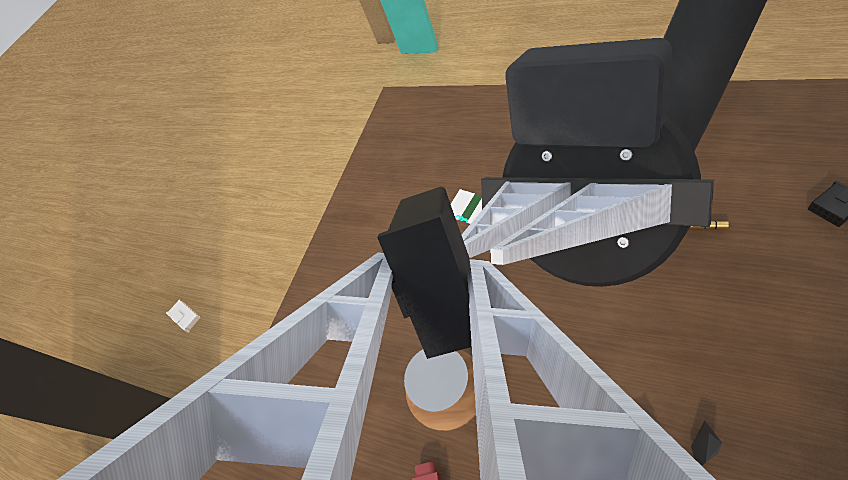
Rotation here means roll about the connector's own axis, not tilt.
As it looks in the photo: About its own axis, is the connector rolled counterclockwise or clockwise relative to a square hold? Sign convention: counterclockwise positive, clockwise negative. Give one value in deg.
24

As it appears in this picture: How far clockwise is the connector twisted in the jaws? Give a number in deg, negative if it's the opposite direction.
-24
